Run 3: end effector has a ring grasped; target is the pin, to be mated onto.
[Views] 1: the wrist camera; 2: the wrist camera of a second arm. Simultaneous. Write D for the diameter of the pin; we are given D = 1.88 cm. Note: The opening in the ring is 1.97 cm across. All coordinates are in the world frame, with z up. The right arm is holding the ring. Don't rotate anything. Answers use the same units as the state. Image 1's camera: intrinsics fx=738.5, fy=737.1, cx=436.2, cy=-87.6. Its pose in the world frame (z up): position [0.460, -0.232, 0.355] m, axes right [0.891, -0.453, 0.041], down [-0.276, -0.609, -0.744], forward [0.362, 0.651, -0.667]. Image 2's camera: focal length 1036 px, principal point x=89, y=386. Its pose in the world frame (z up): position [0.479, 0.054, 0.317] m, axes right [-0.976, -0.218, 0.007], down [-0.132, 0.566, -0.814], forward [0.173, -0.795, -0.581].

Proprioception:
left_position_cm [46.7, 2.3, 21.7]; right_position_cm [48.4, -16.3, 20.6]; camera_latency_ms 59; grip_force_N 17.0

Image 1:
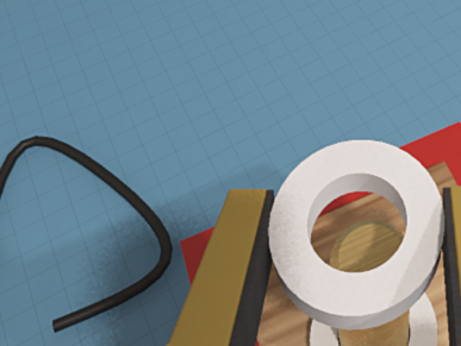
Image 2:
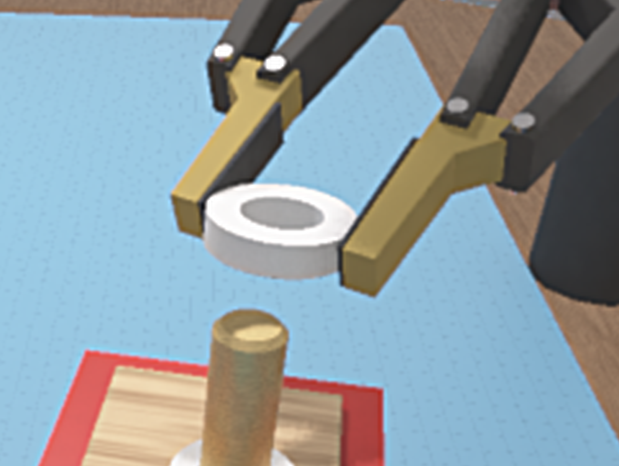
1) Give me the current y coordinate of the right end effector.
-16.3
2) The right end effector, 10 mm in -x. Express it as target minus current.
[-1.0, 0.0, 0.0]
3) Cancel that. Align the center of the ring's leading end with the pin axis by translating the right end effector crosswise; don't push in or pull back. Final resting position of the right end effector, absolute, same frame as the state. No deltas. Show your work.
Now at [48.4, -16.3, 20.6]
Move by [0.4, 0.3, 0.0]
x: 48.4 + 0.4 = 48.8
y: -16.3 + 0.3 = -16.0
z: 20.6 + 0.0 = 20.6
Answer: [48.8, -16.0, 20.6]
